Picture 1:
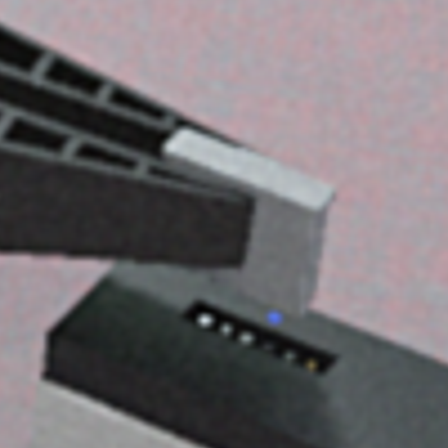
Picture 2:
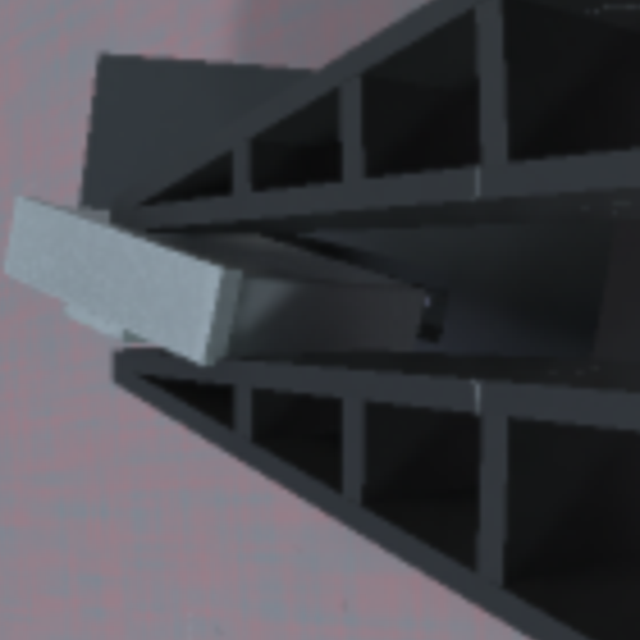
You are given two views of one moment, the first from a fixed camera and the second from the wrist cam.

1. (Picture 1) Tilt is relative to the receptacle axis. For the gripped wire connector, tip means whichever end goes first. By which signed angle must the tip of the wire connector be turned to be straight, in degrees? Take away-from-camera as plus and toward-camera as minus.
-2°
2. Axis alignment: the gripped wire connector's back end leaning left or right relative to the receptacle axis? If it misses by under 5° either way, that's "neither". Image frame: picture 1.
neither
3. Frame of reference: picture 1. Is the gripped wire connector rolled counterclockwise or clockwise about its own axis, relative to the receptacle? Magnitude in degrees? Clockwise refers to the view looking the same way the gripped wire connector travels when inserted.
clockwise, 2°
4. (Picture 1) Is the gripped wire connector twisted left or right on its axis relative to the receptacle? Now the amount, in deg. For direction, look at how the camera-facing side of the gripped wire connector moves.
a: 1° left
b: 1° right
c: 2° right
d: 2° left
d
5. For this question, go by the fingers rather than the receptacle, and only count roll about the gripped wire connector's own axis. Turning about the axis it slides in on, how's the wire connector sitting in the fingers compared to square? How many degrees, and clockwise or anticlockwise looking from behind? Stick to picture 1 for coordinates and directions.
14 degrees clockwise
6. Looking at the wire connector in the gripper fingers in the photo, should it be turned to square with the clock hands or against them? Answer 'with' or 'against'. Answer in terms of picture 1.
against
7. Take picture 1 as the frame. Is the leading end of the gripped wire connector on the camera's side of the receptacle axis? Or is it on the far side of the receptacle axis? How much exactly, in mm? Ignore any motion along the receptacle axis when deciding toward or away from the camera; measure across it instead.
far side, 2 mm
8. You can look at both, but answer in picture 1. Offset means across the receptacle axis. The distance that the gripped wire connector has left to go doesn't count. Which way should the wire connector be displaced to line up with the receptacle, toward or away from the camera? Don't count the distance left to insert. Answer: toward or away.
toward
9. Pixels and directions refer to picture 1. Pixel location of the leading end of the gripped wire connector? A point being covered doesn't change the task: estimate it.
(236, 279)
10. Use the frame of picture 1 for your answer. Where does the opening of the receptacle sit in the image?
(258, 336)
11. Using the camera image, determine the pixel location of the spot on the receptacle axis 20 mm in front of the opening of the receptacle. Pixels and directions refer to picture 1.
(273, 246)
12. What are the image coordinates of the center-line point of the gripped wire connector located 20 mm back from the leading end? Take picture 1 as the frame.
(247, 188)
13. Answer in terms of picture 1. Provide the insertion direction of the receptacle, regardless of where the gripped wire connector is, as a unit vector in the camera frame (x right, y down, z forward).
[-0.03, 0.82, 0.57]
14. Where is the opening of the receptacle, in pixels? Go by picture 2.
(343, 280)
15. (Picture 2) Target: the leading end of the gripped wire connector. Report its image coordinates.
(310, 289)
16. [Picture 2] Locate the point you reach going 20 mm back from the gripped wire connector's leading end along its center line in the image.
(141, 274)
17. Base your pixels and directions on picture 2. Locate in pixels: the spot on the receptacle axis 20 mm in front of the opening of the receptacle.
(190, 273)
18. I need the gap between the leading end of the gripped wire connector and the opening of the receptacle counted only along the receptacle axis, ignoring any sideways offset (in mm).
10 mm
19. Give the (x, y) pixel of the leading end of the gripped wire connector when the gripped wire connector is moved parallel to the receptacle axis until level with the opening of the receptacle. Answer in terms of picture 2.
(383, 291)
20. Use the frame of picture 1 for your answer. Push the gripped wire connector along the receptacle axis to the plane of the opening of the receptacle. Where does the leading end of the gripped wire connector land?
(229, 324)
